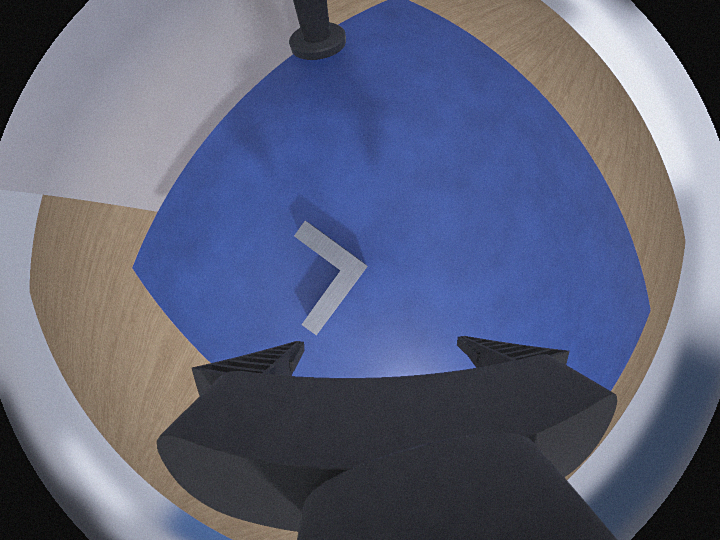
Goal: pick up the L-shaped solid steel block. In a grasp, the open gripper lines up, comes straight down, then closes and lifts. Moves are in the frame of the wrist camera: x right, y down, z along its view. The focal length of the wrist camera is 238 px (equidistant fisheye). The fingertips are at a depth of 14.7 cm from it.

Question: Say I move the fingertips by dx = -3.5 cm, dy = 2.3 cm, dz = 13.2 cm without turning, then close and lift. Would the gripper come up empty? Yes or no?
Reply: Yes

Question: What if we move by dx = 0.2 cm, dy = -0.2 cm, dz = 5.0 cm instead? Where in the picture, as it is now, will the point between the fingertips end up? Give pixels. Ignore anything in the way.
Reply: (380, 325)

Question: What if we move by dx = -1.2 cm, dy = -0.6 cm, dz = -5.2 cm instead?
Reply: (367, 369)
